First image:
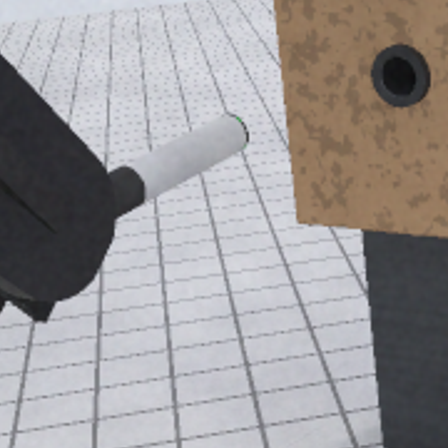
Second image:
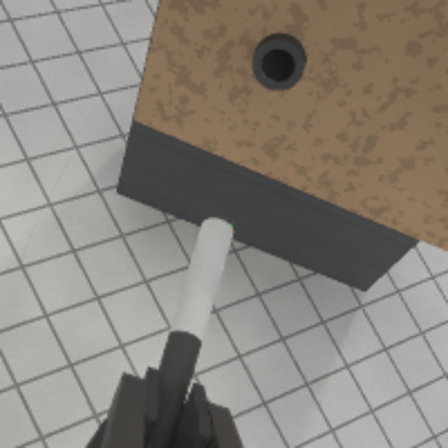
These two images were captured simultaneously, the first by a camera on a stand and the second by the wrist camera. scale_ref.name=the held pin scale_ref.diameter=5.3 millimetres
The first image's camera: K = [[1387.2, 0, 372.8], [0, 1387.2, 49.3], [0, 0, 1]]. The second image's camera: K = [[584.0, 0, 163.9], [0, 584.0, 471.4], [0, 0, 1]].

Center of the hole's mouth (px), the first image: [397, 77]
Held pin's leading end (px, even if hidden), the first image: [235, 130]
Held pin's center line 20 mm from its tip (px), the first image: [134, 183]
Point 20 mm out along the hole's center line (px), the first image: [324, 107]
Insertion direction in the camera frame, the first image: [0.53, -0.19, 0.83]
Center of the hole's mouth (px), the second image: [277, 66]
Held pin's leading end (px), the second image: [219, 222]
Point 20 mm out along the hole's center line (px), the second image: [254, 152]
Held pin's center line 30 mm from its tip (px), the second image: [169, 392]
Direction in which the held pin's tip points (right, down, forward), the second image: [0.27, -0.94, 0.21]
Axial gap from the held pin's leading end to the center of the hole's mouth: 36.6 mm
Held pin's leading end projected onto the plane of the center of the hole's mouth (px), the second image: [265, 57]
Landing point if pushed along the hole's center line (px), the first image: [382, 72]
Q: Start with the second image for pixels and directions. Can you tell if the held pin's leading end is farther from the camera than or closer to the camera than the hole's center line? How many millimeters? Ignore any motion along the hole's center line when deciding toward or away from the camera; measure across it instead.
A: Closer, 1.0 mm
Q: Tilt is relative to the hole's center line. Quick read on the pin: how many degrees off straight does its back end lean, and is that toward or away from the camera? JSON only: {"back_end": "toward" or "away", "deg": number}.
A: {"back_end": "away", "deg": 4}
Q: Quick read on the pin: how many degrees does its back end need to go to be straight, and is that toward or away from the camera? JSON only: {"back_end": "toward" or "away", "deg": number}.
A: {"back_end": "toward", "deg": 4}
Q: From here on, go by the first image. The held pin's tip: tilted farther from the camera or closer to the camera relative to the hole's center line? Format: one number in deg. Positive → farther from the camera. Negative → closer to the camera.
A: -1
